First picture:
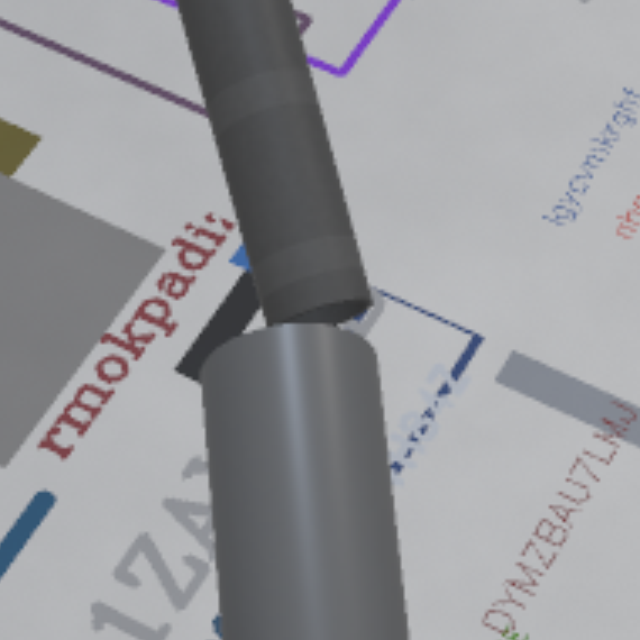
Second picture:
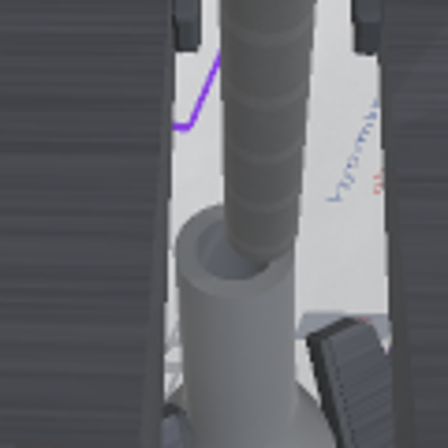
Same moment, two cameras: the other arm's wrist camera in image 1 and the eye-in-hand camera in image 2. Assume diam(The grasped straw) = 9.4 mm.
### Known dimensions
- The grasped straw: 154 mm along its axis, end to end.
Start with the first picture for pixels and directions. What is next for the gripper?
Tilt the grasped straw's tail end 9.8° right and 18.1° away from the camera, pivoting on its tip. Move the grasped straw 3.2 mm left and 1.5 mm away from the camera. Then guide it straight in.
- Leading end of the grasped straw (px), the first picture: (320, 319)
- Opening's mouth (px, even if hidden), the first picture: (289, 371)
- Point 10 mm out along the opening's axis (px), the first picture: (279, 268)
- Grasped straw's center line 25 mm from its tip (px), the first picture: (241, 29)
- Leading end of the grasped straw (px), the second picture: (261, 226)
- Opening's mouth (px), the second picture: (234, 248)
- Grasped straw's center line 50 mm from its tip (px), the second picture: (266, 42)
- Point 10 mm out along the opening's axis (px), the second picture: (232, 194)
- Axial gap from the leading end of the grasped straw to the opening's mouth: 3.7 mm
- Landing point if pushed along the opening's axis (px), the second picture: (261, 246)
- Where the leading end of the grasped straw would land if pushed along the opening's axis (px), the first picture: (324, 358)
